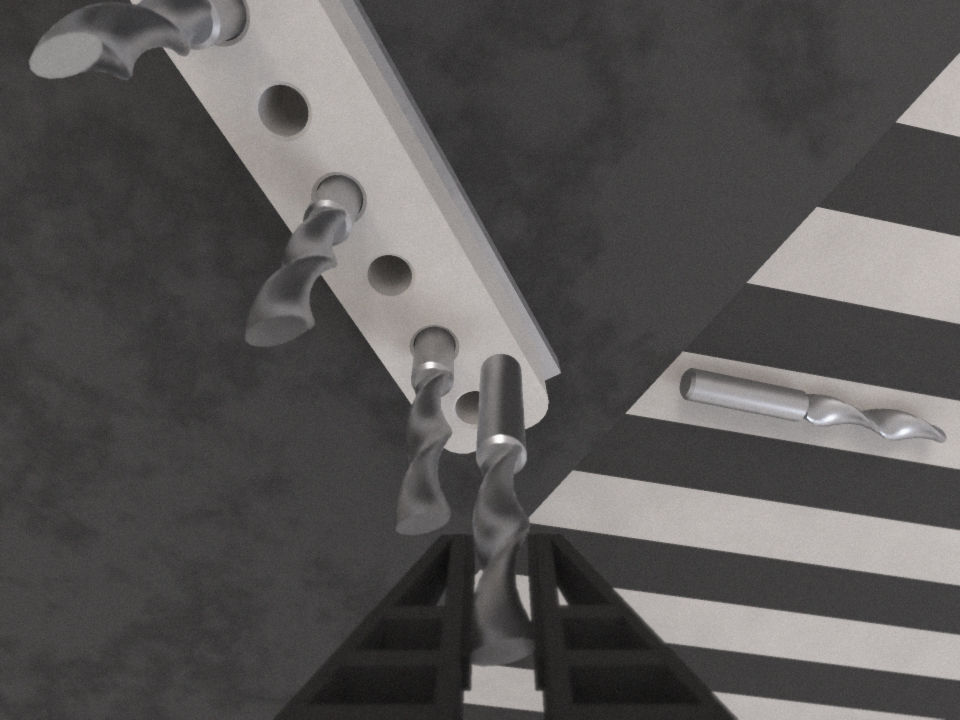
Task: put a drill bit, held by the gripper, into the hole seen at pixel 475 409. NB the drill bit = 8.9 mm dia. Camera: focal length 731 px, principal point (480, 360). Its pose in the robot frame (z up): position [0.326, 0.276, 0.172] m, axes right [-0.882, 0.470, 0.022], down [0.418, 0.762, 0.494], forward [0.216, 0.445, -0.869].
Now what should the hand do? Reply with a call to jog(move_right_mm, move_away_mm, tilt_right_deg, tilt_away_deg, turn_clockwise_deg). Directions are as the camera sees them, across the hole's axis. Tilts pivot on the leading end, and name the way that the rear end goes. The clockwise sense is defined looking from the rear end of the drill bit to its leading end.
jog(-6.3, 15.1, 2, 4, 0)

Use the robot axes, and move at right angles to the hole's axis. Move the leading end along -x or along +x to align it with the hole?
+x

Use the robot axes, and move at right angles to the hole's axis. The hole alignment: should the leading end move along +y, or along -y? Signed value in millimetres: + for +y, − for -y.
11

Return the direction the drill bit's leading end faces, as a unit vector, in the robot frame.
[-0.01, 0.08, -1.00]

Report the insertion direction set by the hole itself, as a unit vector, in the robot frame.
[0.00, 0.00, -1.00]

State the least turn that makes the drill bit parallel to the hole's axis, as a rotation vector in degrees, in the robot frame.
[-4, -1, 0]
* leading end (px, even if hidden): (500, 370)
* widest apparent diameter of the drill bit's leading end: 33 px
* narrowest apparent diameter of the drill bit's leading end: 29 px
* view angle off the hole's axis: 33.6 deg
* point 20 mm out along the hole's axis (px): (476, 462)
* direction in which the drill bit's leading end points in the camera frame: [0.02, -0.44, 0.90]
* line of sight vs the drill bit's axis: 26.8 deg
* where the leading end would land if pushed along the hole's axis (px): (499, 352)
